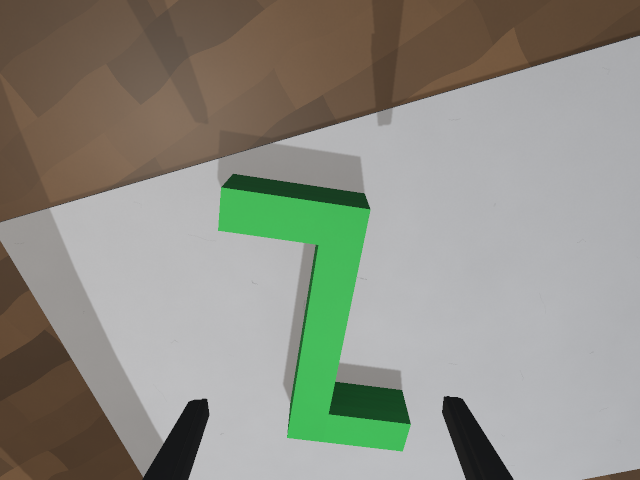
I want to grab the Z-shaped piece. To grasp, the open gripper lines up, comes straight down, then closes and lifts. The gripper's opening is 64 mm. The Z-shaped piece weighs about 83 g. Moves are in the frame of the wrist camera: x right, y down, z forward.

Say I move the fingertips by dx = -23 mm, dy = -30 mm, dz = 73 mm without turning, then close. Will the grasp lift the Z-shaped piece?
No.

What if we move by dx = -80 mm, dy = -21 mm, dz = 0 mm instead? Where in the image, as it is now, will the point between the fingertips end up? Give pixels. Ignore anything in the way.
(31, 329)

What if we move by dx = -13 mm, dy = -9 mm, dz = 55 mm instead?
(291, 329)

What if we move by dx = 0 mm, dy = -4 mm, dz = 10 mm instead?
(324, 380)

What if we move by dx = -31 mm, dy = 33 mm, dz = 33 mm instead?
(237, 462)
